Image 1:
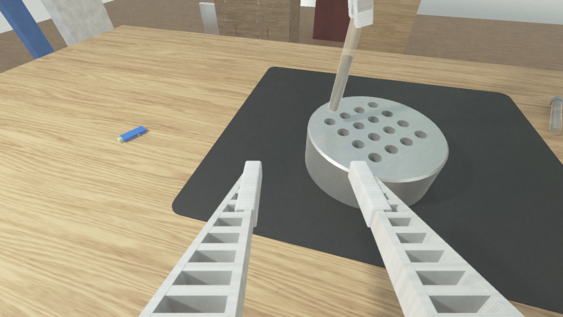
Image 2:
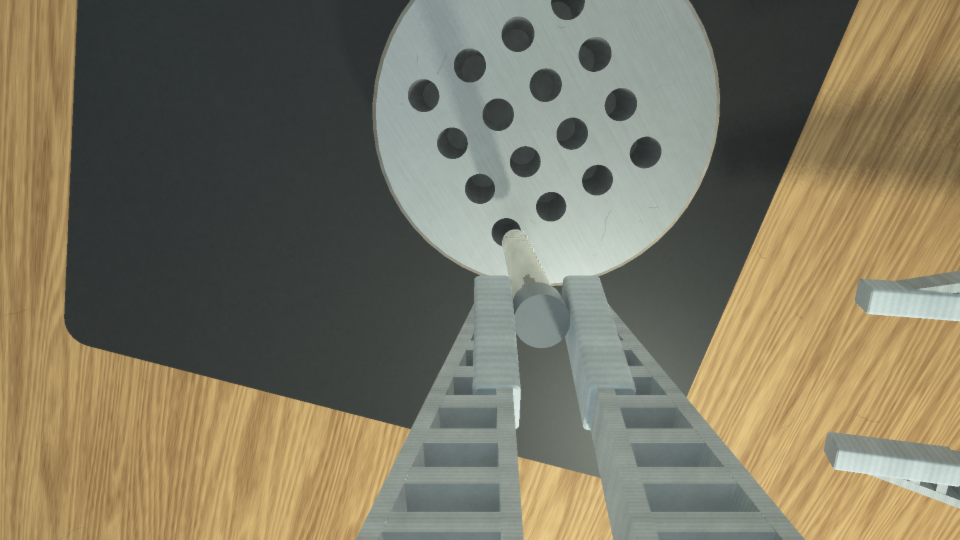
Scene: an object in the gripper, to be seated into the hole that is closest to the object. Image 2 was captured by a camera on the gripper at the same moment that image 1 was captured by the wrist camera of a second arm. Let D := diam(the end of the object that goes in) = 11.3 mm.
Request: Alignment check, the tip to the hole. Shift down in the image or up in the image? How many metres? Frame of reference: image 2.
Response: down, 0.0003 m

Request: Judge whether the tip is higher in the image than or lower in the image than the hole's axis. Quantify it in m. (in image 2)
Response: higher, 0.0003 m

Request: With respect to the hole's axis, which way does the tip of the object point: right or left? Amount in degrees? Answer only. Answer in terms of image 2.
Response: left, 2°

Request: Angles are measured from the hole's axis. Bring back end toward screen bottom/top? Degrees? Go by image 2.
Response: Toward screen bottom, 4°

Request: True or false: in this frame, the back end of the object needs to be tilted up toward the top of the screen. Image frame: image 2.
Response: False

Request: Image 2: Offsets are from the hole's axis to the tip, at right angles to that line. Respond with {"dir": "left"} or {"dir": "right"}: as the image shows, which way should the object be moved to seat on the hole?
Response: {"dir": "left"}

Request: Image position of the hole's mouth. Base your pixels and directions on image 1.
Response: [329, 121]

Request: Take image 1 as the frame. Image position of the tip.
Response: [332, 109]

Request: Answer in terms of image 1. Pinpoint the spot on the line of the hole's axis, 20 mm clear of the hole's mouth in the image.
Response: [332, 106]

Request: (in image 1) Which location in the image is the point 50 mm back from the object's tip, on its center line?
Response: [345, 65]

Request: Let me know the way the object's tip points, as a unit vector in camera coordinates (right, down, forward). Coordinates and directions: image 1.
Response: [-0.07, 0.68, 0.73]

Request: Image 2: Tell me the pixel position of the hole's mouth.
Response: [506, 232]

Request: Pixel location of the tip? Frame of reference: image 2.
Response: [515, 242]

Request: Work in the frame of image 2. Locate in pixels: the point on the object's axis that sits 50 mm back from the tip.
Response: [524, 269]

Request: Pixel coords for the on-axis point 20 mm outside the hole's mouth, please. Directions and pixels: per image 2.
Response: [506, 243]

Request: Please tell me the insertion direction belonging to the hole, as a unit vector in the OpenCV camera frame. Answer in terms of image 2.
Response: [0.04, -0.30, 0.95]

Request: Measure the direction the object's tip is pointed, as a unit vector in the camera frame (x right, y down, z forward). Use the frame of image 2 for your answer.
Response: [0.00, -0.23, 0.97]

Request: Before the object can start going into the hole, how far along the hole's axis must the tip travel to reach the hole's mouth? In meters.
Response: 0.0183 m

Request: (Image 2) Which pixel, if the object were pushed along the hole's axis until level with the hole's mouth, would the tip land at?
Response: [514, 232]

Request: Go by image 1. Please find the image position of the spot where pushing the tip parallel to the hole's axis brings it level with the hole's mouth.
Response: [330, 123]
